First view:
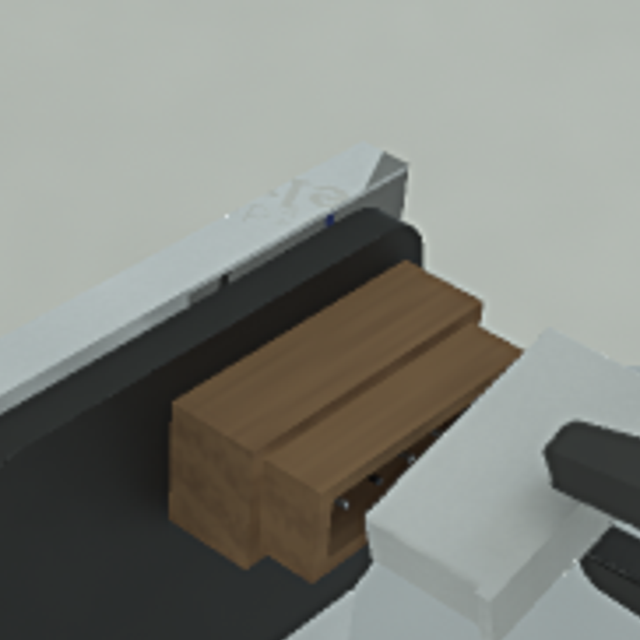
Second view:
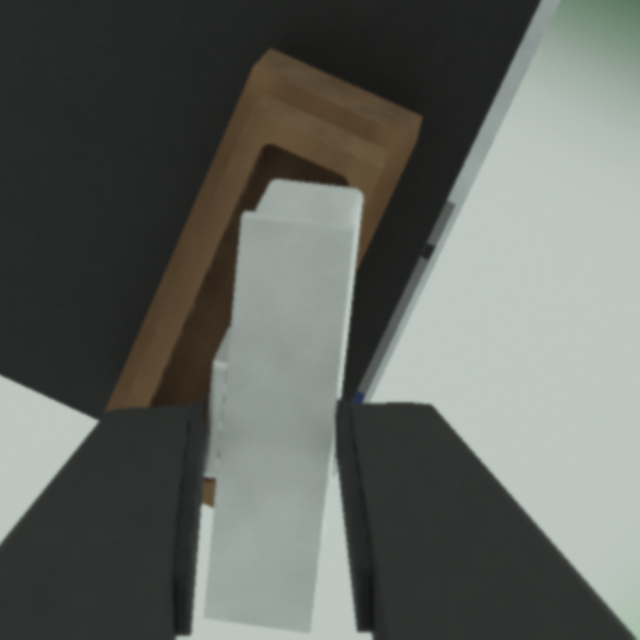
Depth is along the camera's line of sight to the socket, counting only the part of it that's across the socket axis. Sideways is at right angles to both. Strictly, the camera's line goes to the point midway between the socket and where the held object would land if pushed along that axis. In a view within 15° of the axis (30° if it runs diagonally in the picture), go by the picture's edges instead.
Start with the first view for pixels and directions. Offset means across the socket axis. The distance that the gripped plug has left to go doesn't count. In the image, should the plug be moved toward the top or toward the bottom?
Bottom
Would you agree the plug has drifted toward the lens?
Yes
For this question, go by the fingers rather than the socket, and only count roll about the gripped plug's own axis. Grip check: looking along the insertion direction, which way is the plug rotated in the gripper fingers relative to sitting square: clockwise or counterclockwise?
Clockwise
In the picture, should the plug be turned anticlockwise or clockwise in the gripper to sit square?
anticlockwise
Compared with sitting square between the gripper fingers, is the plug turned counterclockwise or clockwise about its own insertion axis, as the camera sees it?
Clockwise
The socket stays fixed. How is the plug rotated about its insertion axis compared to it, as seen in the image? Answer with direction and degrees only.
counterclockwise 18 degrees
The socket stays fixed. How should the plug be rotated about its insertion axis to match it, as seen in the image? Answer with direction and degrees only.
clockwise 18 degrees
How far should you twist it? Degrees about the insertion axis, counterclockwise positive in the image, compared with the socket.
-18
